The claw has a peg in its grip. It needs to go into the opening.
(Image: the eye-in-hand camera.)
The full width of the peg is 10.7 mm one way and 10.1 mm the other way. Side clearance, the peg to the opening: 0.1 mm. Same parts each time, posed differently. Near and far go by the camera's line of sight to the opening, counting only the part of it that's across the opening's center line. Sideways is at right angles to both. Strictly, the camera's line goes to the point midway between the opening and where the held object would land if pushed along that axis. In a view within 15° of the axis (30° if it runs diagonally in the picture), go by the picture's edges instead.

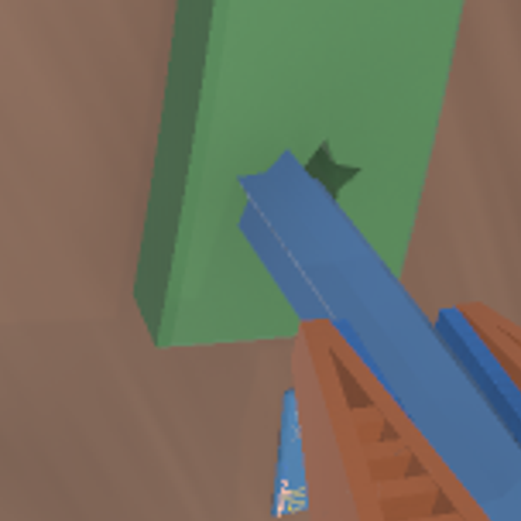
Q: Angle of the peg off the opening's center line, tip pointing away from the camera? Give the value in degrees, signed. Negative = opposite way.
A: -1.7
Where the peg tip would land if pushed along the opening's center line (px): (272, 190)

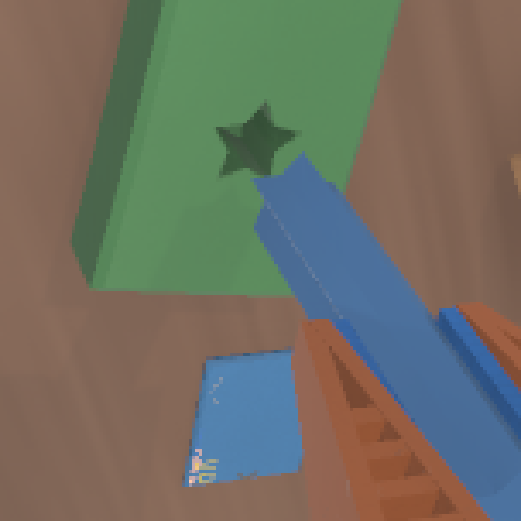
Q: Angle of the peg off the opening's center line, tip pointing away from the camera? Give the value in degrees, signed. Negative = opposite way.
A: +0.1
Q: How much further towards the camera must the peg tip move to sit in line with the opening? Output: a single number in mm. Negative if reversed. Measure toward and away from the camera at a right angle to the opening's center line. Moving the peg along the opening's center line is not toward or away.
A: 0
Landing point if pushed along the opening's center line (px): (254, 144)

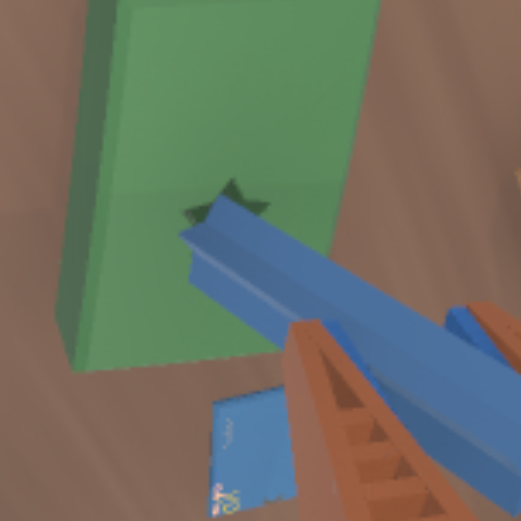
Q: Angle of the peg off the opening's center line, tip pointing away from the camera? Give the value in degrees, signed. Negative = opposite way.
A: +4.5
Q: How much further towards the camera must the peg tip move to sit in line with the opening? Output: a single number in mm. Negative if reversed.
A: -1
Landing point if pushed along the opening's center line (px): (205, 220)

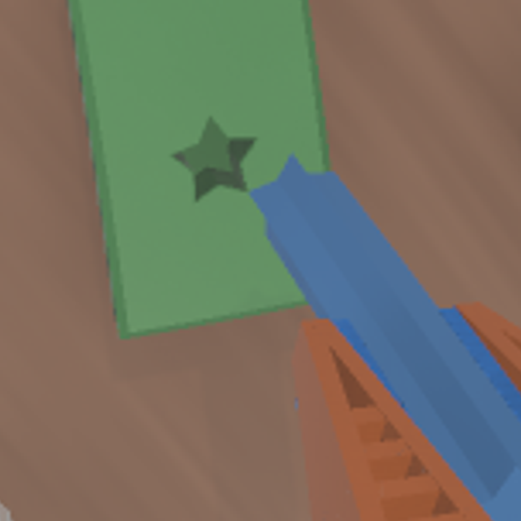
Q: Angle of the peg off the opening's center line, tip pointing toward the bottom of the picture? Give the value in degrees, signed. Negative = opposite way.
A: -16.7
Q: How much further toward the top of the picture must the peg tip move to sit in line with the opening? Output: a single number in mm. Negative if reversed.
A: -1
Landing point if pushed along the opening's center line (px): (255, 152)

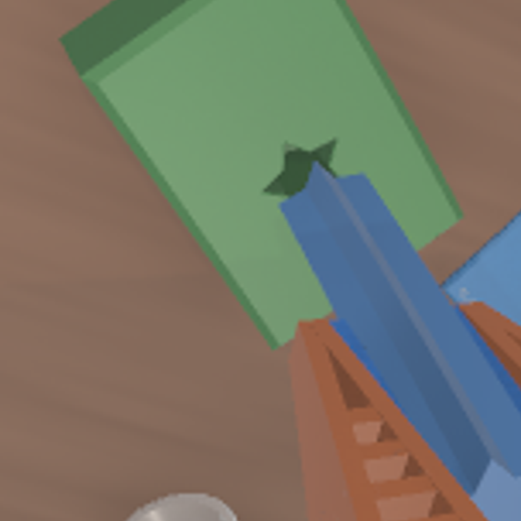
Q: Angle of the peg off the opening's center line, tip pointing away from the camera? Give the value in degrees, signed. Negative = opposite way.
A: +4.5
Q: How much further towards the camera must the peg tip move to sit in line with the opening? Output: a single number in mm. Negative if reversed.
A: -5
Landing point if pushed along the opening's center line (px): (287, 152)
